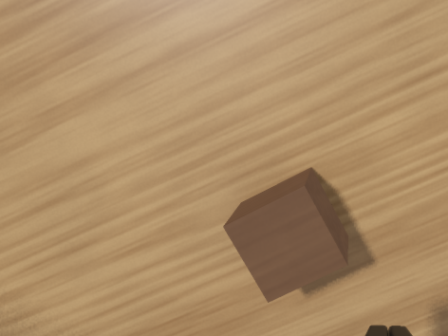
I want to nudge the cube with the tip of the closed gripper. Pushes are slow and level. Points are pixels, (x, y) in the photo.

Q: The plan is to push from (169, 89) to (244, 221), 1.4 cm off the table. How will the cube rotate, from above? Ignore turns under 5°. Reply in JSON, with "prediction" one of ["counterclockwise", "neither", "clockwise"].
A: {"prediction": "counterclockwise"}
